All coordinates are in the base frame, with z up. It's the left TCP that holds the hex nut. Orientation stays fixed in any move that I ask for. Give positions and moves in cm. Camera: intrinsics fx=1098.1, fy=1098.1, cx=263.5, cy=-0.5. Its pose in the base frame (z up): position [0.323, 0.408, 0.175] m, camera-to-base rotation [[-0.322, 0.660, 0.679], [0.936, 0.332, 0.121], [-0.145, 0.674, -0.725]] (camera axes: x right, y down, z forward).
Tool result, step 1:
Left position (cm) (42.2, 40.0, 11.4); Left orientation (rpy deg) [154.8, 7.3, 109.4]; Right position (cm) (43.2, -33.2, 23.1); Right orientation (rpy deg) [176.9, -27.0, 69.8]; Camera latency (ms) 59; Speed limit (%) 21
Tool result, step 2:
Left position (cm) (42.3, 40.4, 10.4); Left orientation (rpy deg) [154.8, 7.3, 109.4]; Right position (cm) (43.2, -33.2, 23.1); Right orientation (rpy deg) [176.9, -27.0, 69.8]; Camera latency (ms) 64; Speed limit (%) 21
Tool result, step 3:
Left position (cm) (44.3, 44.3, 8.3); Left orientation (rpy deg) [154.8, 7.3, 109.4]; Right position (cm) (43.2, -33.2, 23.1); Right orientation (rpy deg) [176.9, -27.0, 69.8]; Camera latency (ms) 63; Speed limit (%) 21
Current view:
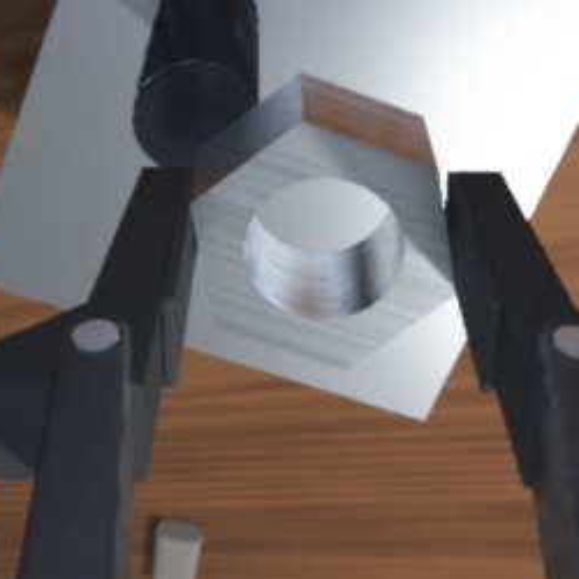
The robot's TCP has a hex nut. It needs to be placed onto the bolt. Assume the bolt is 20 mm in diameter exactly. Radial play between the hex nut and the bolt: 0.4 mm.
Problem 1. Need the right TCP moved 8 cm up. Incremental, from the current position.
(0.0, 0.0, 8.0)

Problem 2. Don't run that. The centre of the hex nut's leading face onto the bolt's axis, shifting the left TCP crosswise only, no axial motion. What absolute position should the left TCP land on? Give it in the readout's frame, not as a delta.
(44.4, 42.4, 8.4)

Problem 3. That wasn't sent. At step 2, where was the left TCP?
(42.3, 40.4, 10.4)
